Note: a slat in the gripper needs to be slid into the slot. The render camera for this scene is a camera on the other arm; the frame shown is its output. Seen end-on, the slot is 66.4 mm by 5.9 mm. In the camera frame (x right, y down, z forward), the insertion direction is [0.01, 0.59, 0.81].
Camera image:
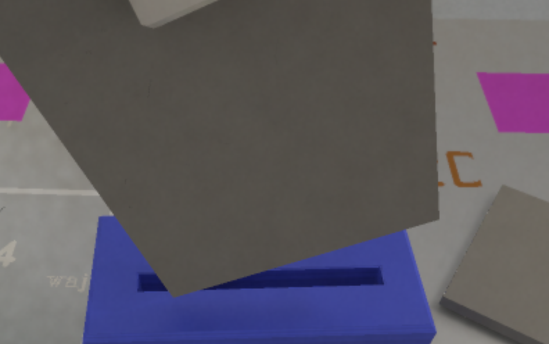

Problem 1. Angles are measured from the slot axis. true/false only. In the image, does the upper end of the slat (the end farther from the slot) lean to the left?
true
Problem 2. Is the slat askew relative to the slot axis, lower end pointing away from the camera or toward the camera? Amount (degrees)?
3° away
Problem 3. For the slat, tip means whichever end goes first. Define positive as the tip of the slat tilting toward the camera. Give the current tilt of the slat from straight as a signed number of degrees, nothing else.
-3
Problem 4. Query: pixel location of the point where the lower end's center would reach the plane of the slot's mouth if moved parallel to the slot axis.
(291, 293)
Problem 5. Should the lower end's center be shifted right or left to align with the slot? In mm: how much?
9 mm left
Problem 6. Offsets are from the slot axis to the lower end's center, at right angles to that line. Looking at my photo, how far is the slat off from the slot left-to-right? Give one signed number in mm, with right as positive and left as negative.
+9 mm
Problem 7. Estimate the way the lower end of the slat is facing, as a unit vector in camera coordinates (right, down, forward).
[0.32, 0.55, 0.77]
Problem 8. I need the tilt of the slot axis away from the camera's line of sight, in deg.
37
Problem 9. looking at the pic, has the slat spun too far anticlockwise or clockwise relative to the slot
anticlockwise
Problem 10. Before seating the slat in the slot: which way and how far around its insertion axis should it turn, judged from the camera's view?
clockwise 5°
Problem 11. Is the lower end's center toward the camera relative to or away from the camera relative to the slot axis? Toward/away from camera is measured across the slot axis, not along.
toward
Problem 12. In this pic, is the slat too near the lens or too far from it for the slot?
Too near
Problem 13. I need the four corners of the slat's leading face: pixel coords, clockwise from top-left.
(172, 283), (432, 205), (439, 220), (173, 298)
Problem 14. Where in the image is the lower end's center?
(298, 253)
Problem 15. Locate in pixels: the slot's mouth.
(260, 278)
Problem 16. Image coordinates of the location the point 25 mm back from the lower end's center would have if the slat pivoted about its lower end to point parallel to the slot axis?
(310, 175)
